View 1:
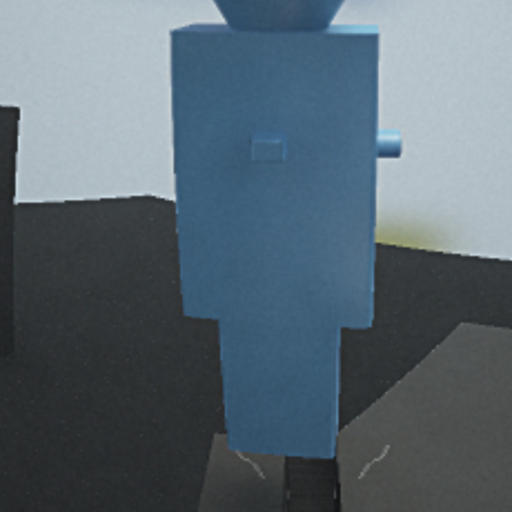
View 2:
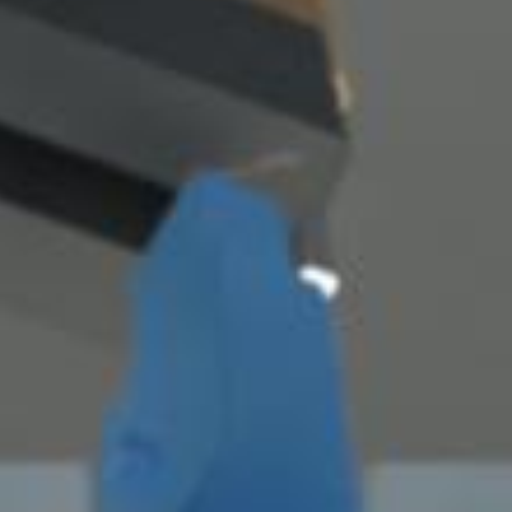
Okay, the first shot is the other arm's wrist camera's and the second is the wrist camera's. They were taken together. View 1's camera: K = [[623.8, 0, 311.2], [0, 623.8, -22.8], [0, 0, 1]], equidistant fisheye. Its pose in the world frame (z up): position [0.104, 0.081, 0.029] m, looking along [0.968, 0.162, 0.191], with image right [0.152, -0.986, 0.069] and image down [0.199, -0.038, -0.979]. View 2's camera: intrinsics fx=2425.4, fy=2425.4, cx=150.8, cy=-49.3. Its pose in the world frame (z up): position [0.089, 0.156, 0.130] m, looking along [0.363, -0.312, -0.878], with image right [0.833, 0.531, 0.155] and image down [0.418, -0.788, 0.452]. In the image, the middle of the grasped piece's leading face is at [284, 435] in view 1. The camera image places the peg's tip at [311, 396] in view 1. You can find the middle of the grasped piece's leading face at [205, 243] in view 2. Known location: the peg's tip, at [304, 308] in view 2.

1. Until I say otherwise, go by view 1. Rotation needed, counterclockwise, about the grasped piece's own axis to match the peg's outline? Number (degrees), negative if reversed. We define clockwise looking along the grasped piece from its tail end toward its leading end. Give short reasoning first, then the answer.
Across its leading end, its midline runs from [234, 430] to [336, 438]
Matched to the peg, that would run from [233, 433] to [336, 435]
So it's rolled about 5° clockwise
So: 5
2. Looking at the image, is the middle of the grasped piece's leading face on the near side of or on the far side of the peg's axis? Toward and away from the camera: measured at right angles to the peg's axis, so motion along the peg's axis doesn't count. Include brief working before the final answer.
View 1: leading end at [284, 435], peg at [311, 396]
View 2: leading end at [205, 243], peg at [304, 308]
Let g be the gap along the axis, d the offset away from view 1's camera, and s the offset to the right in view 1
s ≈ -2.8 mm
In view 1 it looks -4.2 mm out along the axis: 0.78 g + 0.63 d + 0.02 s = -4.2
In view 2 it looks -6.1 mm across the axis (right is positive): 0.87 d - 0.49 s = -6.1
Solving: g = 1.6 mm, d = -8.6 mm
So: Near side
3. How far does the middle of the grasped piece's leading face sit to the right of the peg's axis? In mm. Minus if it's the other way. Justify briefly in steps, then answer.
Leading end at [284, 435], peg at [311, 396]
Gap along the axis ≈ 1.6 mm
Pushed straight on, it lands at [285, 446]
Its miss has a component of 27.0 px left
Scale that way ≈ 9.59 px/mm
Offset = 27.0 / 9.59 = 2.8 mm
So: -2.8
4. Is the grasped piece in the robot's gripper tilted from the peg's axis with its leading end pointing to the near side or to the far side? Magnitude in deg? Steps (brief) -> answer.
If it were straight, the grasped piece would be seen about 48° from end-on
It's seen about 48° from end-on
Its tail end leans 48 - 48 = 0°
So: 0 deg
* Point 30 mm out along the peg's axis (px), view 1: [311, 146]
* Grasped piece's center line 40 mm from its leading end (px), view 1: [278, 35]
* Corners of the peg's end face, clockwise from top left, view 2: [305, 268], [337, 280], [303, 348], [272, 336]
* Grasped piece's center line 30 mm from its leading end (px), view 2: [216, 477]
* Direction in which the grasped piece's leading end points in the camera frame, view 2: [0.00, -0.33, 0.94]
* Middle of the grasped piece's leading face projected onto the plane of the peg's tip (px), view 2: [205, 233]
